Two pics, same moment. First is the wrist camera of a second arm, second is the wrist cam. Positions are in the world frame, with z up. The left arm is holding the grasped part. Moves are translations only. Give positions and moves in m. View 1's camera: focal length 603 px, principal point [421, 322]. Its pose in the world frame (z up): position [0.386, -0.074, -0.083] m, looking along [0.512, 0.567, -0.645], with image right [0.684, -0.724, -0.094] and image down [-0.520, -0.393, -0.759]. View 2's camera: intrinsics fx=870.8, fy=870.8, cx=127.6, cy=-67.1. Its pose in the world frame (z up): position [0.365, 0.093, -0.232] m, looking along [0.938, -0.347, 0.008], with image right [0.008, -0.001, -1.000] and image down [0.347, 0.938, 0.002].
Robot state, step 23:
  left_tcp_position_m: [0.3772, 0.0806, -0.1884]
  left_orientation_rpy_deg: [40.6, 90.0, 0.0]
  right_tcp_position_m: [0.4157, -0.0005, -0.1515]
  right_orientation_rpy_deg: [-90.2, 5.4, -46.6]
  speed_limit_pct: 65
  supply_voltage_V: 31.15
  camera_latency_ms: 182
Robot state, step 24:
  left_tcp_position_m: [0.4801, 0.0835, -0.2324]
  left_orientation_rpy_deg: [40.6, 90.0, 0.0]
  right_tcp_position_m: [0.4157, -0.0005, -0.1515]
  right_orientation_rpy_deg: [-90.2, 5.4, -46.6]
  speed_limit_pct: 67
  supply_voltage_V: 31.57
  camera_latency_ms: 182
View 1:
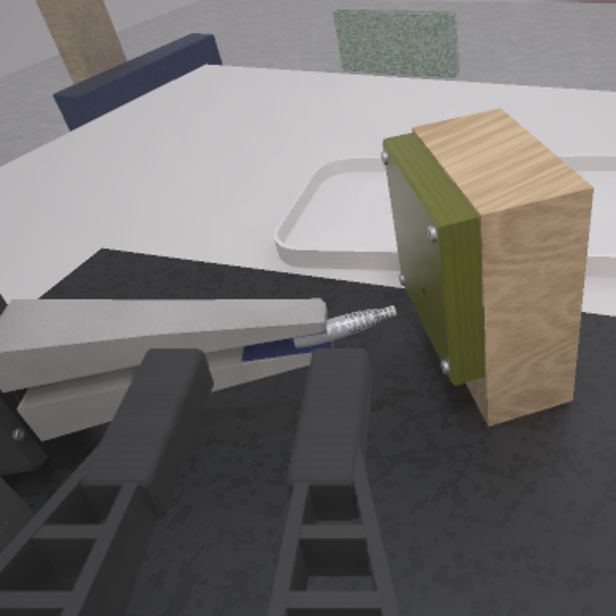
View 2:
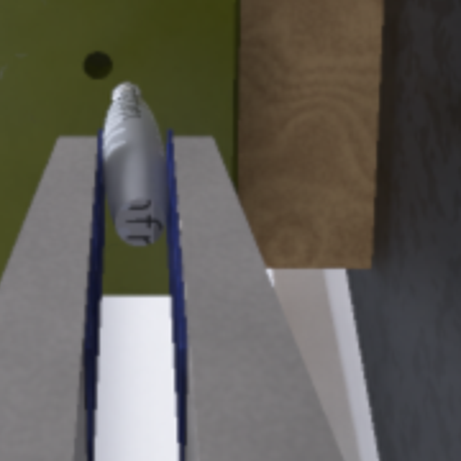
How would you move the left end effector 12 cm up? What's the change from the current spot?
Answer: [0.0000, 0.0000, 0.1200]
